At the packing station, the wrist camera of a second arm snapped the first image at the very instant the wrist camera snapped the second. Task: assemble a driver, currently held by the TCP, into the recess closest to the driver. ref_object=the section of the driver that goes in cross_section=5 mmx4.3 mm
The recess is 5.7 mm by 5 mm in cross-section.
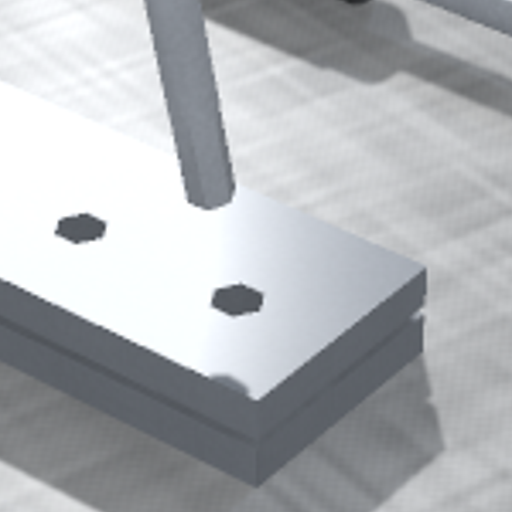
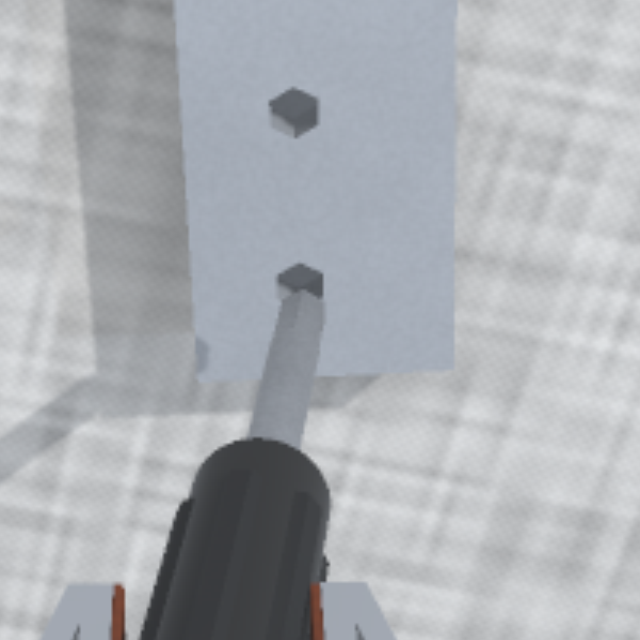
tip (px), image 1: [212, 197]
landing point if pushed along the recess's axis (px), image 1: [212, 288]
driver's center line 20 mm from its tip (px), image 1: [176, 20]

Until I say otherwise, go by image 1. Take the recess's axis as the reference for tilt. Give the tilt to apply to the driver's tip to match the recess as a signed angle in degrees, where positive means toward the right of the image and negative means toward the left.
-9°

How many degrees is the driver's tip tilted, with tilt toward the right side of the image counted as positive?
9°
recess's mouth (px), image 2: [300, 286]
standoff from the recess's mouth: 10.8 mm

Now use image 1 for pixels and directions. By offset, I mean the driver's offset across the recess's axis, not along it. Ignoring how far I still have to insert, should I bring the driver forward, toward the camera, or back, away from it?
I should bring it forward.

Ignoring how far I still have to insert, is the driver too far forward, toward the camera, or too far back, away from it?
It's too far back.
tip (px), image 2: [303, 310]
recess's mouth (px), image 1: [237, 300]
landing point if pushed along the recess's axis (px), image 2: [299, 260]
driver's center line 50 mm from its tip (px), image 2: [248, 551]
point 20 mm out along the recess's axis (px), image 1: [237, 126]
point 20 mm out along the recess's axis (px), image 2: [307, 383]
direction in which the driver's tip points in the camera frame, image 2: [0.19, -0.46, 0.87]

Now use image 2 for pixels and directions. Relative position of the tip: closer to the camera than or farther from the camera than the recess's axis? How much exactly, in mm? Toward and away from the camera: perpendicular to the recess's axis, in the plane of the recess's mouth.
closer, 3.1 mm

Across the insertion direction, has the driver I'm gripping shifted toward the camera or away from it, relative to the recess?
It has shifted toward the camera.

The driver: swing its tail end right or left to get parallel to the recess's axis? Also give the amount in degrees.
right, 7°

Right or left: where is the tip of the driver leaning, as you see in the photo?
right
